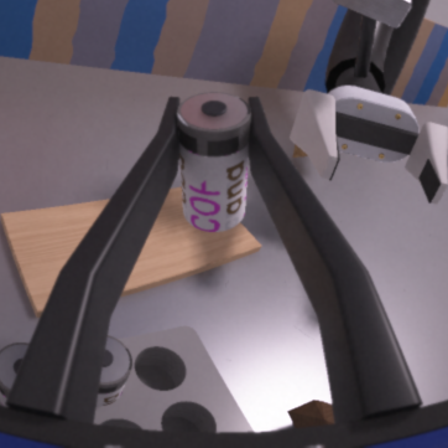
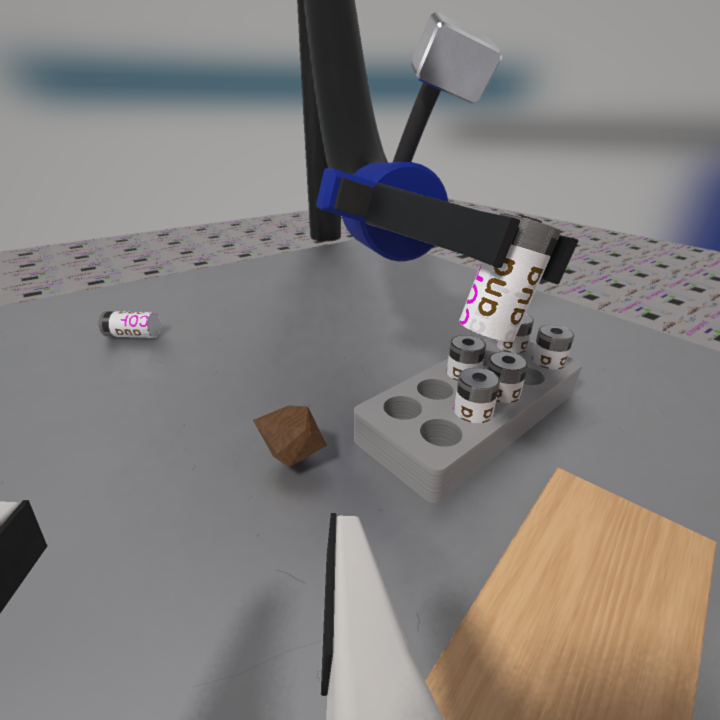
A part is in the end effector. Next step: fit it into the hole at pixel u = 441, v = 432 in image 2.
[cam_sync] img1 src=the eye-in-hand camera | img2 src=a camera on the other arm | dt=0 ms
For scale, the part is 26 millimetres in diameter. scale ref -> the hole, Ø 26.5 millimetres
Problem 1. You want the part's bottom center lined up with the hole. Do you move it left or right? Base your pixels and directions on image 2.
Left
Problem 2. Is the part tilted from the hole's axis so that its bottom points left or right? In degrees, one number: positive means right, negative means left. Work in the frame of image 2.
-12
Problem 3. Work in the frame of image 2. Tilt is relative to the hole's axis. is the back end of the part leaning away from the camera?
yes
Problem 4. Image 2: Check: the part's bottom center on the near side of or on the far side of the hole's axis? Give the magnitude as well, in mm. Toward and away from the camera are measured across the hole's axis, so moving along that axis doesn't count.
Near side, 27.4 mm
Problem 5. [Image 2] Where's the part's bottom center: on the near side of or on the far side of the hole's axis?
Near side
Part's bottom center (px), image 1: (214,209)
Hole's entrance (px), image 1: (160,368)
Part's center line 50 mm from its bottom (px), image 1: (214,109)
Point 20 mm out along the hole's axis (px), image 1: (169,350)
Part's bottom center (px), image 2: (485,331)
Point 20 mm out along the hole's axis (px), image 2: (444,406)
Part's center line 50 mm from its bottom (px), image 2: (530,221)
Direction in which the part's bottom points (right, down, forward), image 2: [-0.28, 0.90, 0.34]
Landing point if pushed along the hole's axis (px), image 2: (461,467)
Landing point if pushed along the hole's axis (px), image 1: (165,320)
